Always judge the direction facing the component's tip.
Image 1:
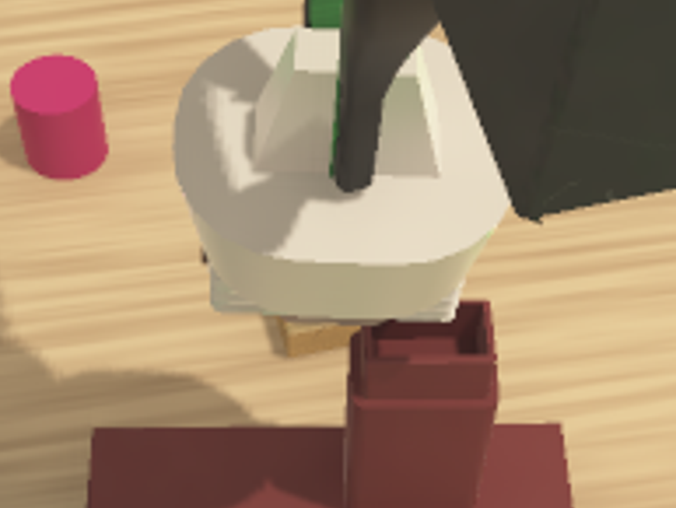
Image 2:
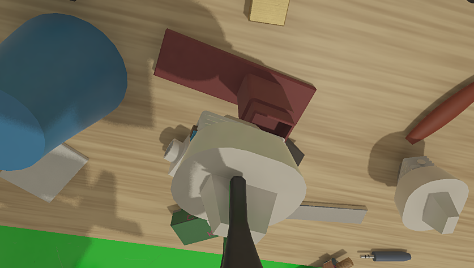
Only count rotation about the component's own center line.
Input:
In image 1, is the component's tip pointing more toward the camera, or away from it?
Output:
away
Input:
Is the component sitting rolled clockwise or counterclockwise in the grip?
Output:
counterclockwise
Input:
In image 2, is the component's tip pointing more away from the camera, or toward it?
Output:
away
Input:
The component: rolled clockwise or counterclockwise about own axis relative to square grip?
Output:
counterclockwise
